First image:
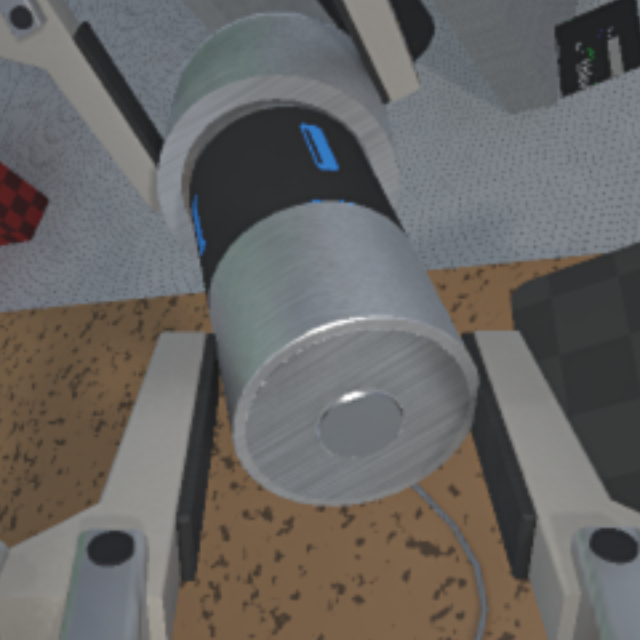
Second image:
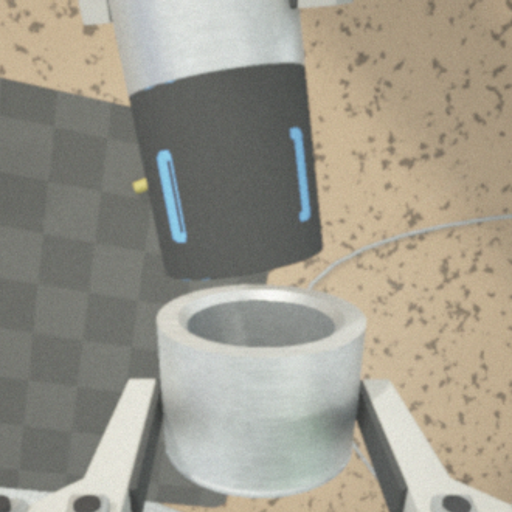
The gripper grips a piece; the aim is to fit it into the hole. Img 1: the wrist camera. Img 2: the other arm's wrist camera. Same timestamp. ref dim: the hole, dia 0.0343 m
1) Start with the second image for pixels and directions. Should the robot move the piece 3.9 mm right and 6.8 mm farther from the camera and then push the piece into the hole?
No. Tilt the piece's rear end 9° right and 4° closer to the camera, pivoting on its tip. Then make that move, and push it straight in.
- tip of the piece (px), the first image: (280, 191)
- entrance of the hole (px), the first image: (278, 190)
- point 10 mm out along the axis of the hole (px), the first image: (277, 216)
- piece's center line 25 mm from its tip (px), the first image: (306, 267)
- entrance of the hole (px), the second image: (260, 314)
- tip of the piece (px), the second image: (243, 260)
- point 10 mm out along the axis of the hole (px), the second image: (261, 272)
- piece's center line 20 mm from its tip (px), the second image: (227, 158)
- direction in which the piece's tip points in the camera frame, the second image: [0.16, 0.92, 0.37]
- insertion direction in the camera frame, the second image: [0.00, 0.89, 0.45]
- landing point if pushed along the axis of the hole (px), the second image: (243, 325)
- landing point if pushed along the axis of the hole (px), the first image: (280, 154)
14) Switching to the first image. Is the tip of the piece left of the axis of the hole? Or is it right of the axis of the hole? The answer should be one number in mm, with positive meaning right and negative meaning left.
0.4
